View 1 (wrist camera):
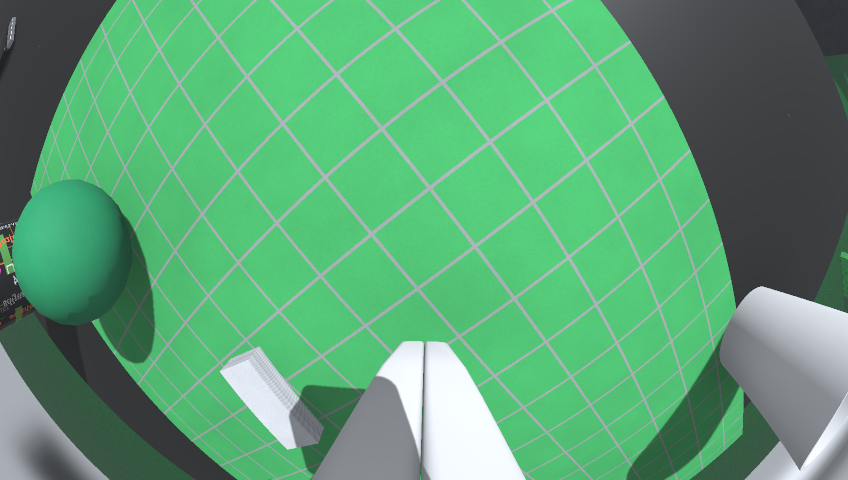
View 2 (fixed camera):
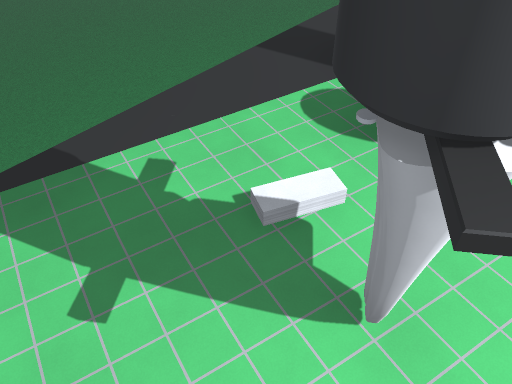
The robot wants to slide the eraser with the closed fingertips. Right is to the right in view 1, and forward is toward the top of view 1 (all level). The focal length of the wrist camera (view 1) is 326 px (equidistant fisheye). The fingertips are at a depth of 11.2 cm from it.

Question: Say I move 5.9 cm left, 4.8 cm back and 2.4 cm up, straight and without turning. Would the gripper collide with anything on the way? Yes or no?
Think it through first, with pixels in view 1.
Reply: Path of the gripper's tip: (424, 346) to (277, 462)
Height above the table: 0.5 cm to 2.9 cm
Nothing is in the way.
Answer: No

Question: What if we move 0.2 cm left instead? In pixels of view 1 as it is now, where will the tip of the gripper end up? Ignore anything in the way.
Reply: (419, 346)

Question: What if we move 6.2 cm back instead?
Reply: (424, 454)
